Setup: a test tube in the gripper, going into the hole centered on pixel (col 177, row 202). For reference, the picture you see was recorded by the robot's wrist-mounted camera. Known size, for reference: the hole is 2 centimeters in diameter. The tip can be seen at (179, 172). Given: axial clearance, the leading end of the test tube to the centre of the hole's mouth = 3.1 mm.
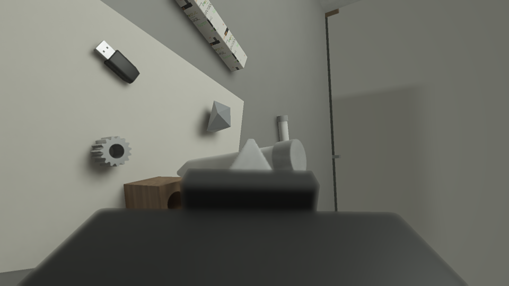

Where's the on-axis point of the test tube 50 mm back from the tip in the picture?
(221, 167)
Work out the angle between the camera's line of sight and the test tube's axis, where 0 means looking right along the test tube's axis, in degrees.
38°
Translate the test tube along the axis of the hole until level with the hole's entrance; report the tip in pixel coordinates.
(176, 172)
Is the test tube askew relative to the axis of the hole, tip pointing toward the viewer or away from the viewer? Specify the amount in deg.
Away, 3°
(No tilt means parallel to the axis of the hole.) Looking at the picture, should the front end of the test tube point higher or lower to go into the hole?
higher
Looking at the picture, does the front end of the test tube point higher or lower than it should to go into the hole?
lower
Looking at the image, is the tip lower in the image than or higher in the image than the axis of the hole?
Higher
